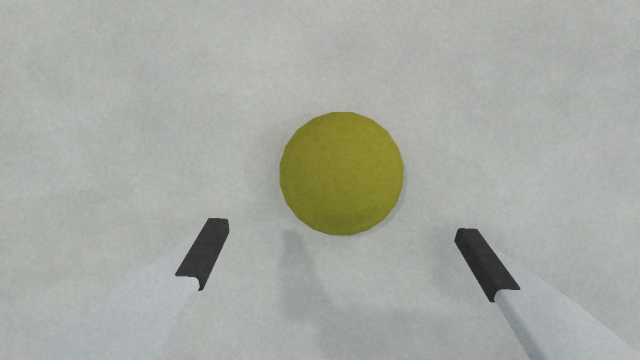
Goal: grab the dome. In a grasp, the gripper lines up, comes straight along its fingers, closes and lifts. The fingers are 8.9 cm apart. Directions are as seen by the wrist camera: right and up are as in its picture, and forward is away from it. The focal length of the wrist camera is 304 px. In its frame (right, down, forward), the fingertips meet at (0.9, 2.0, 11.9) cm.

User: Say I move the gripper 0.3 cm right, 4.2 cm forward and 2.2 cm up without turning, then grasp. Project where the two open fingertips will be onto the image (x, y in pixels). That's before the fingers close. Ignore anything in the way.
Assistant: (257, 171) and (424, 178)

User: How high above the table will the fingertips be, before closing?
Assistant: 1.0 cm

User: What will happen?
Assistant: It's held firmly, and lifts cleanly.
